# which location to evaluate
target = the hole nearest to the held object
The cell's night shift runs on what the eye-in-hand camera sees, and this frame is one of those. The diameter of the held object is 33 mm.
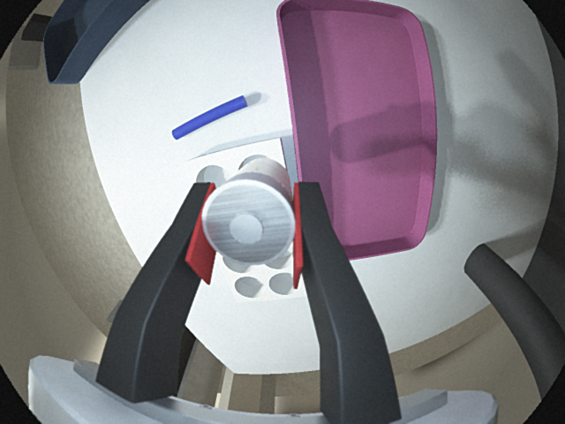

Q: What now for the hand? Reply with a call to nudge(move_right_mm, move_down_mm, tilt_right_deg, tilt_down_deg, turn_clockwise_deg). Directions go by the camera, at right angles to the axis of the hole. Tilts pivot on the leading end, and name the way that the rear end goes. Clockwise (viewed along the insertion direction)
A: nudge(-7.9, 2.1, -1, 2, 0)
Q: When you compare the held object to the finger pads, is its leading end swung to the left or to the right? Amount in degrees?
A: 0°
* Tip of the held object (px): [264, 183]
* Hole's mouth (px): [258, 175]
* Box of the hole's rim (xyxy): [237, 154, 279, 195]
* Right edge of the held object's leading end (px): [290, 183]
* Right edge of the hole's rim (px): [280, 175]
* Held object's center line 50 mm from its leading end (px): [251, 214]
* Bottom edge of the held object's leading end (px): [264, 208]
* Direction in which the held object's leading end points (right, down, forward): [0.01, -0.37, 0.93]
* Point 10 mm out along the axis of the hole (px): [256, 178]
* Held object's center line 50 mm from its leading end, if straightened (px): [250, 218]
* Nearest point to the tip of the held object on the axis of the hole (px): [251, 187]
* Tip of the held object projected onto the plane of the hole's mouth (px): [268, 172]
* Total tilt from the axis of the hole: 2°
